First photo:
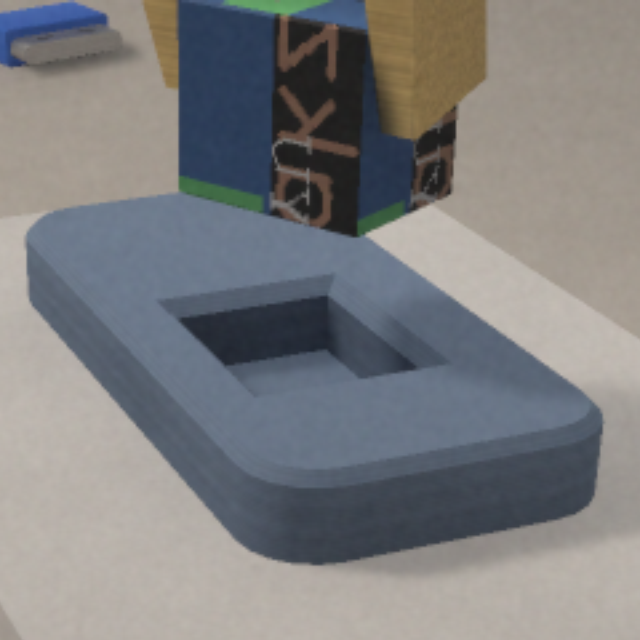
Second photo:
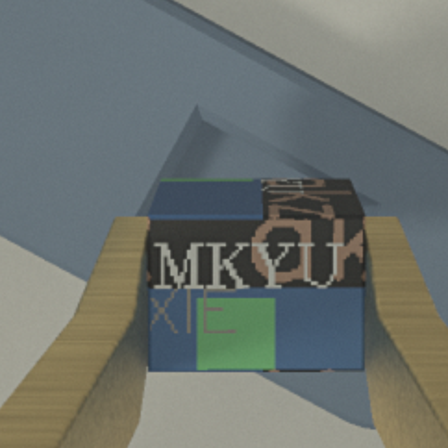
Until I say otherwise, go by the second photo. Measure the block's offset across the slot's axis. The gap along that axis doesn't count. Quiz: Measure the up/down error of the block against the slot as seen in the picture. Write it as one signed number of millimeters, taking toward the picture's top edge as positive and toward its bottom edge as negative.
+1.3 mm
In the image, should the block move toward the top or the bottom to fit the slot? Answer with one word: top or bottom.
bottom
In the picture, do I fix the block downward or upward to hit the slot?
Fix it downward in the picture.
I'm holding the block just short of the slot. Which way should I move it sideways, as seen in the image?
Left.
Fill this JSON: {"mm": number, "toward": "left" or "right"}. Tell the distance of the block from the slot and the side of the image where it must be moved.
{"mm": 0.8, "toward": "left"}
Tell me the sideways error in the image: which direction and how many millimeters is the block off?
Right, 0.8 mm
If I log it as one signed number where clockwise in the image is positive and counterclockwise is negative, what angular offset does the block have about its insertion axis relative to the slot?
-29°
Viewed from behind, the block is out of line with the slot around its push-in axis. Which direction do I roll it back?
Clockwise
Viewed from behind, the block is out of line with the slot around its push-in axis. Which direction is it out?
Counterclockwise
